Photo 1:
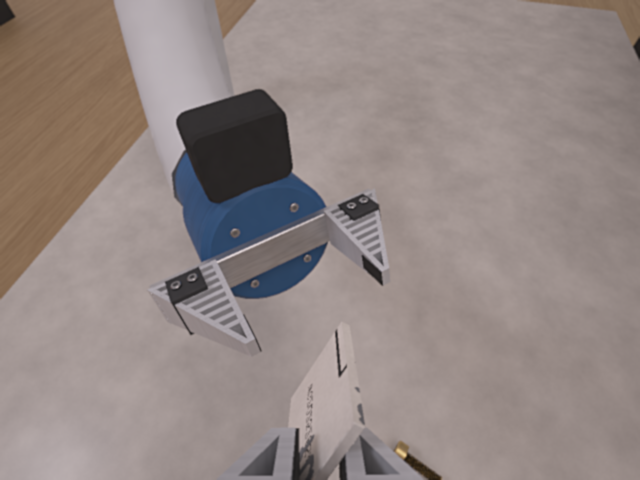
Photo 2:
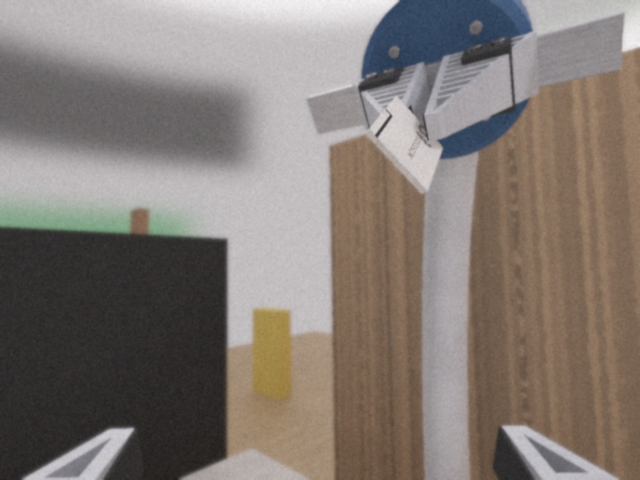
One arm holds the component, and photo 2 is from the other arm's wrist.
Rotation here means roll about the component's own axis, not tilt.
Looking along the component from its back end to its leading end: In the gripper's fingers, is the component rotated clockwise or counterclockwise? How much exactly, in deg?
Clockwise, 30°
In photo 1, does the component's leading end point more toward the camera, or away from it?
Away
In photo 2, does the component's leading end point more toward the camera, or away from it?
Toward
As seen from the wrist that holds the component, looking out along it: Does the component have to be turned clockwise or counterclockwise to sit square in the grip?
Counterclockwise
